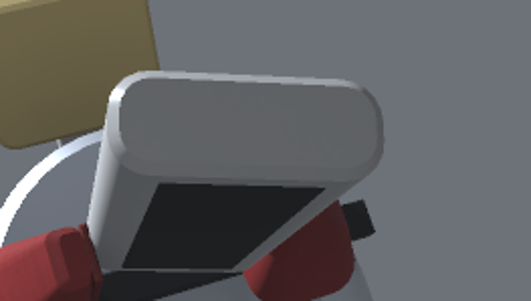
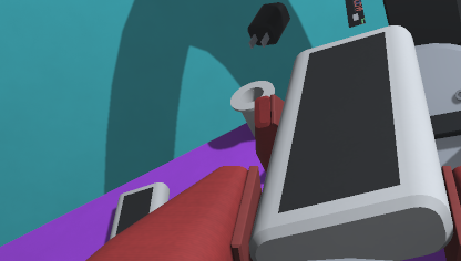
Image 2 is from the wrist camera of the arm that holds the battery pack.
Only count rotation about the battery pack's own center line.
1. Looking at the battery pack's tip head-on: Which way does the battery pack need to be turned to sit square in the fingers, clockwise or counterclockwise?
Counterclockwise
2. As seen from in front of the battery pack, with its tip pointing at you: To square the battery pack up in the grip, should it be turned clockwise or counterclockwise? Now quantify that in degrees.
17° counterclockwise
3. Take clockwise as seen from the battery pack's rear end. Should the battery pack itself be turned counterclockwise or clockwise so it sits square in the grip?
Clockwise
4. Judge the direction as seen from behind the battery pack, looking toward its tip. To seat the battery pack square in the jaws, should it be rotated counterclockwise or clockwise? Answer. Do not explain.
Clockwise
